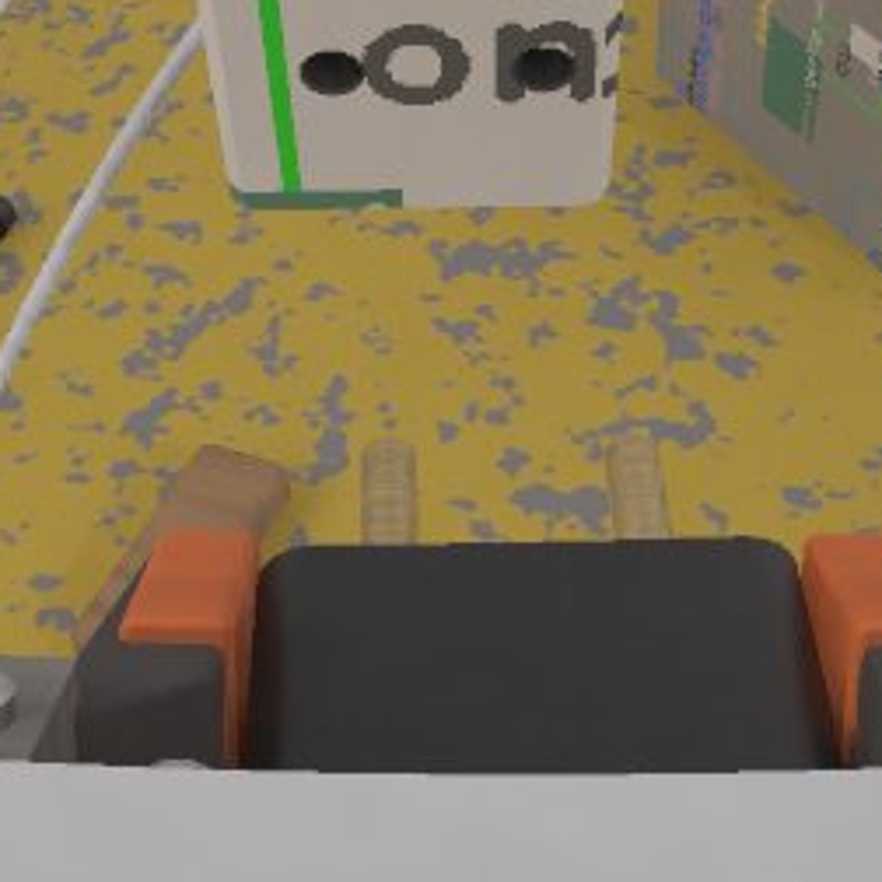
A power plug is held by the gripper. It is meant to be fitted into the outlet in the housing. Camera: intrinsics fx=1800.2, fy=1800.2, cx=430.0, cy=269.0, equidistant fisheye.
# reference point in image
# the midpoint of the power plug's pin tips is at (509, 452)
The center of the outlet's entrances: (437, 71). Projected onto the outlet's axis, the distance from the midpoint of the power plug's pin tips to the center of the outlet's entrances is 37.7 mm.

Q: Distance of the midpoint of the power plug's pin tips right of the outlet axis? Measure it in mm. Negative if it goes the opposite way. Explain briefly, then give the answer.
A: Tip at (509, 452), outlet at (437, 71)
Gap along the axis ≈ 37.7 mm
Pushed straight in, it lands at (499, 98)
Its miss has a component of 60.9 px right
Scale that way ≈ 11.08 px/mm
Offset = 60.9 / 11.08 = 5.5 mm
So: +5.5
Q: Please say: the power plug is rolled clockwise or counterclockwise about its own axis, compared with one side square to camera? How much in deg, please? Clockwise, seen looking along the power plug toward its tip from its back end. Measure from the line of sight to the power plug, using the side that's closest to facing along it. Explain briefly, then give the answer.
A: Across its tip, its midline runs from (361, 454) to (656, 448)
Square to the camera, that would run from (362, 463) to (657, 439)
So it's rolled about 5° clockwise
So: Clockwise, 5 degrees
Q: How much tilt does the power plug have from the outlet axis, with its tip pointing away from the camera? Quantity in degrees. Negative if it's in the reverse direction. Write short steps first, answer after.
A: If it were straight, the power plug would be seen about 58° from end-on
It's seen about 41° from end-on
Its back end leans 58 - 41 = 17° towards the camera, so its tip points away from the camera
So: +17
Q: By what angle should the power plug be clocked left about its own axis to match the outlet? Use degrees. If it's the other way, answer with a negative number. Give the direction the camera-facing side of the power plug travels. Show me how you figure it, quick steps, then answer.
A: Across its tip, its midline runs from (361, 454) to (656, 448)
Matched to the outlet, that would run from (361, 457) to (656, 446)
So it's rolled about 1° right
So: +1
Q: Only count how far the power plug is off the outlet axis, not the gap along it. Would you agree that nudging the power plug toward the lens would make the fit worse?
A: No
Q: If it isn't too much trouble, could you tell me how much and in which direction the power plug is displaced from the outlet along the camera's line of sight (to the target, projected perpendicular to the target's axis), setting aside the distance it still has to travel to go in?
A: 3.7 mm away from the camera
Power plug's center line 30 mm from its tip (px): (533, 749)
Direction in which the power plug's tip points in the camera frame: [-0.02, -0.58, 0.81]
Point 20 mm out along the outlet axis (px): (438, 246)
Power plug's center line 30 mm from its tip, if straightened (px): (518, 813)
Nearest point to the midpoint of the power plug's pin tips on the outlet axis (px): (438, 428)
